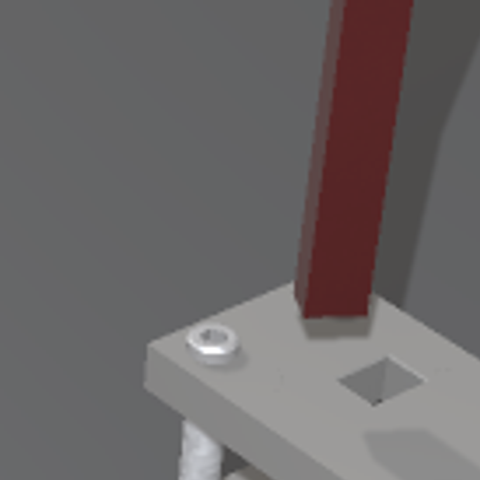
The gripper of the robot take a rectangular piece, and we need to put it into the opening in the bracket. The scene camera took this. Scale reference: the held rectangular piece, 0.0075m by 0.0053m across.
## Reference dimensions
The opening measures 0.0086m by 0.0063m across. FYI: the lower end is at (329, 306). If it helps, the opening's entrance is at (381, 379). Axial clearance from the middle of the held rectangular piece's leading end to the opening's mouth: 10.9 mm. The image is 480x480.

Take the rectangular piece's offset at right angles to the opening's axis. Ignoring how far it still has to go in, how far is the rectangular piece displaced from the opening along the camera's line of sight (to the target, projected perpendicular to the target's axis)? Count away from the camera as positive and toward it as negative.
-2.8 mm
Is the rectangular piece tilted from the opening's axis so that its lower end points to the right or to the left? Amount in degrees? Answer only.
0°
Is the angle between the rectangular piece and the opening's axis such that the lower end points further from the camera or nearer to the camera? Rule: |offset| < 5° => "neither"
neither
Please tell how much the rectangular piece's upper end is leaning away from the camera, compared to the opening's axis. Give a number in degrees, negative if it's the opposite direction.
2
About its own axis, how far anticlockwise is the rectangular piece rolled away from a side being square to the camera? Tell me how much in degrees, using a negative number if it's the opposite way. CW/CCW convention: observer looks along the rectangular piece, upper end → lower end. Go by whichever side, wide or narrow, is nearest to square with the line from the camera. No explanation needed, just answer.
17
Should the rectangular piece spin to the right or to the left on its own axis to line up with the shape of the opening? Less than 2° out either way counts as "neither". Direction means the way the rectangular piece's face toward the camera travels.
Right
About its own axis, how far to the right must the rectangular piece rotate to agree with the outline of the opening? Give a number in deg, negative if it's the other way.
31
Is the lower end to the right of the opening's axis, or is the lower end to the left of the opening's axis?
Left
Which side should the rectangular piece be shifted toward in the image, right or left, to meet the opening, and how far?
Right, 7.1 mm
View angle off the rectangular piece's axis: 60°
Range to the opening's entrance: 33.6 cm
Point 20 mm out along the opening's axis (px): (402, 234)
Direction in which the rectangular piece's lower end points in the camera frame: [-0.05, 0.81, 0.58]
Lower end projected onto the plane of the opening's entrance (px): (319, 384)
